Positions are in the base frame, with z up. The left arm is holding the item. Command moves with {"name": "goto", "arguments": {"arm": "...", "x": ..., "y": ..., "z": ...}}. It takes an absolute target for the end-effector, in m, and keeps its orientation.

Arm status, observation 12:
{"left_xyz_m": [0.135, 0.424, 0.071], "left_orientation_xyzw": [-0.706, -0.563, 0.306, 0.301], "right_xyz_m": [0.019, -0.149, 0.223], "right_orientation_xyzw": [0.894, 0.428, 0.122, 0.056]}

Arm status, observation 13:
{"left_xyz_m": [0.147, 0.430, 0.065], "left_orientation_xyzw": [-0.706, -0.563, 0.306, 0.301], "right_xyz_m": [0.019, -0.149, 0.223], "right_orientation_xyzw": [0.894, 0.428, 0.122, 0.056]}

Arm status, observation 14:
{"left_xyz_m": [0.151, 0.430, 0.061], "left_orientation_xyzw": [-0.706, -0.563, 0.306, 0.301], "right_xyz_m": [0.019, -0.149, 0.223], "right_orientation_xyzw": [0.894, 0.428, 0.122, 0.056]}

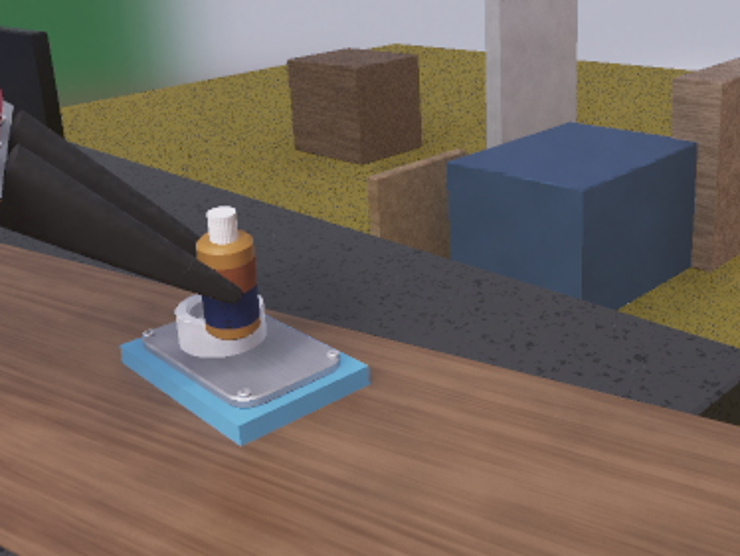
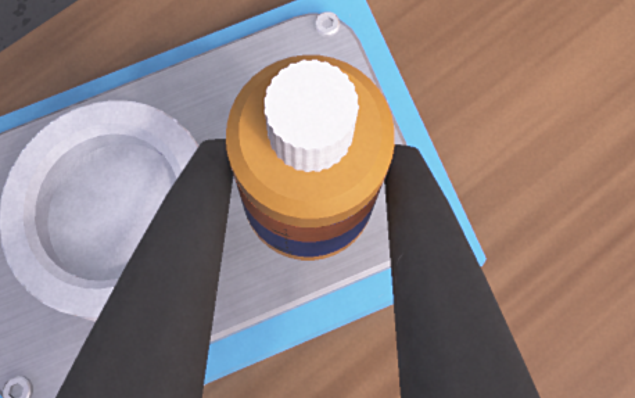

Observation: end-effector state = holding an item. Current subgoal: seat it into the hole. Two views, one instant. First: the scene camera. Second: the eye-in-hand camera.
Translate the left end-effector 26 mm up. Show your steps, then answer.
Now at [0.151, 0.430, 0.061]
Move by [0.000, 0.000, 0.026]
x: 0.151 + 0.000 = 0.151
y: 0.430 + 0.000 = 0.430
z: 0.061 + 0.026 = 0.087
Answer: {"name": "goto", "arguments": {"arm": "left", "x": 0.151, "y": 0.430, "z": 0.087}}
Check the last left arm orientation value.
[-0.706, -0.563, 0.306, 0.301]
